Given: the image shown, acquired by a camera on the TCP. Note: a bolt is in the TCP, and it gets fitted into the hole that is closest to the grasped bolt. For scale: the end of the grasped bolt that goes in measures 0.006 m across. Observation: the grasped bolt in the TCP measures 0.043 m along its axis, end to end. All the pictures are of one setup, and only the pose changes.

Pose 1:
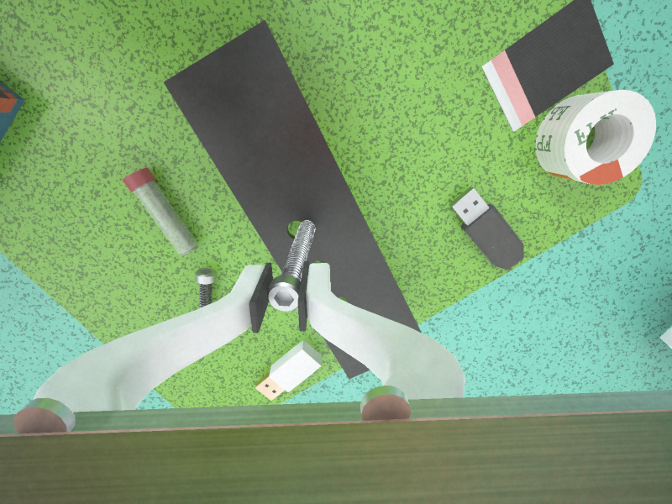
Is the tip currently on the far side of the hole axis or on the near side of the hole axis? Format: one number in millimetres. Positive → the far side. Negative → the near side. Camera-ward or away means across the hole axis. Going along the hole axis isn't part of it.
-2.8
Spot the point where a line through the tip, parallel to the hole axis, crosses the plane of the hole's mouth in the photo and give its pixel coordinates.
(307, 225)

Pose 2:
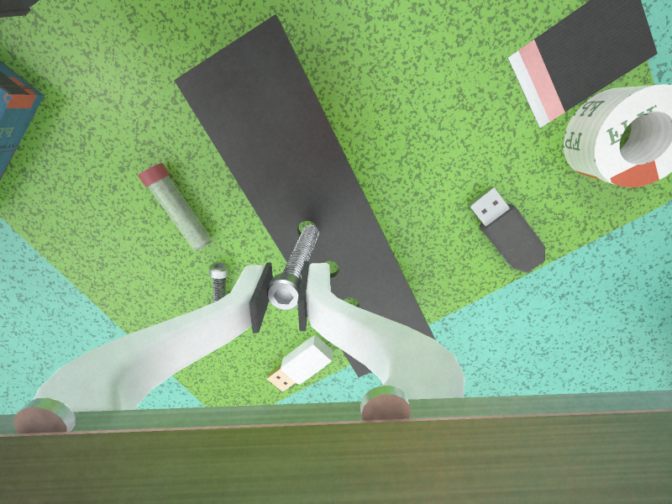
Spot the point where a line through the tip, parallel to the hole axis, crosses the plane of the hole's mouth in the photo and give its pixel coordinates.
(311, 231)

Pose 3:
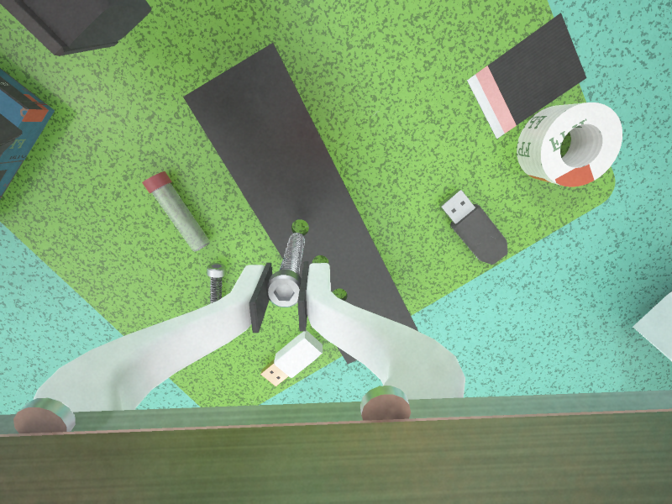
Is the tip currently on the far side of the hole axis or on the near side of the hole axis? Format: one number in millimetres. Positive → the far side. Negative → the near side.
0.0
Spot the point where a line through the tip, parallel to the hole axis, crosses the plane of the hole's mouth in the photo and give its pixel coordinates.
(300, 227)

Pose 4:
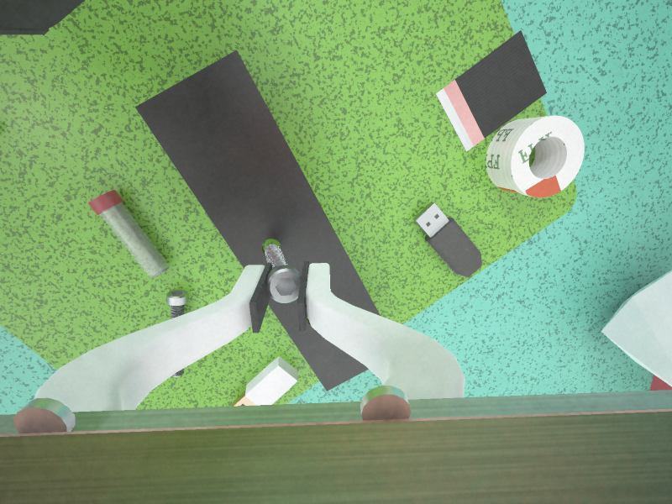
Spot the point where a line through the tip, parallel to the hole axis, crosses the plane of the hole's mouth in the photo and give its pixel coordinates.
(273, 248)

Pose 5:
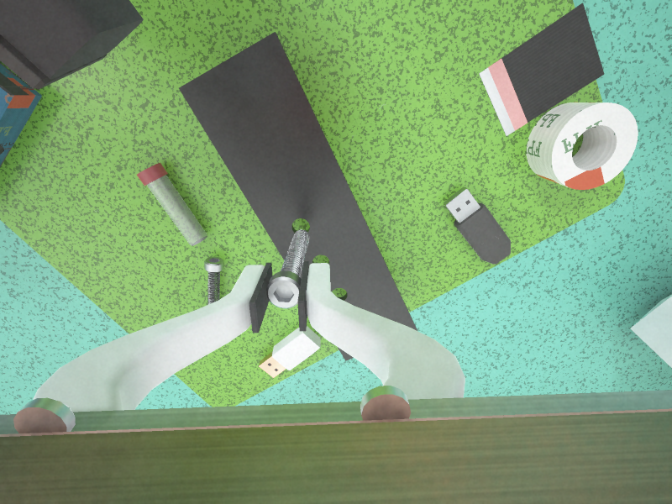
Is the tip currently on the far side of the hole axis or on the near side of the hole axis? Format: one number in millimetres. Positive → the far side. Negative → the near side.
-0.8
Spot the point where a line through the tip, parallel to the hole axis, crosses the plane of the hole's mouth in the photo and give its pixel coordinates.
(303, 225)
